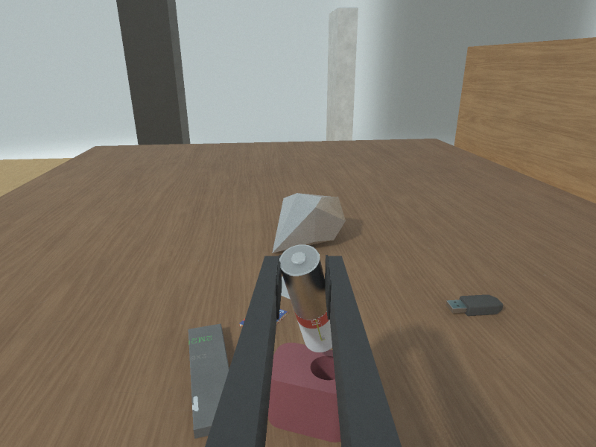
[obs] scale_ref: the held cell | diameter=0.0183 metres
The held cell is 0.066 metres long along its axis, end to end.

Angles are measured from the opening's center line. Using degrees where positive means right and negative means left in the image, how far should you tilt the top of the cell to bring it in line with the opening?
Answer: 9°
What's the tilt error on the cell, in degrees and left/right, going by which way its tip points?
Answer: 9° right
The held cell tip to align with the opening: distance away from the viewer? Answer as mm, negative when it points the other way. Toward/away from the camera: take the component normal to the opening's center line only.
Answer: -7.1
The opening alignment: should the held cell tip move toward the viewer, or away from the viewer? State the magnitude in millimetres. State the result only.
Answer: Toward, 7.1 mm
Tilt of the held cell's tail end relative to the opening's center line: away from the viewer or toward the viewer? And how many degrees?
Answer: Toward, 22°
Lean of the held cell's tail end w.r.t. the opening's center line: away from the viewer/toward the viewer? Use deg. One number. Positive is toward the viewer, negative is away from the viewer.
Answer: 22
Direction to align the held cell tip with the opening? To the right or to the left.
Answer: Right
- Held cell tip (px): (320,337)
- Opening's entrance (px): (327,367)
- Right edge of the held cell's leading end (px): (337,336)
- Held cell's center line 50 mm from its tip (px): (304,280)
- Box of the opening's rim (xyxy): [310, 355, 345, 380]
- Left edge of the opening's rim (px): (310,366)
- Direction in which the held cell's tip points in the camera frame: [0.18, 0.72, 0.67]
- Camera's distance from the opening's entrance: 23.3 cm
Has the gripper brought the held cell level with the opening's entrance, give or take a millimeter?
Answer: No
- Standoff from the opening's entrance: 14.2 mm
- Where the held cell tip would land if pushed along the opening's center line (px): (320,358)
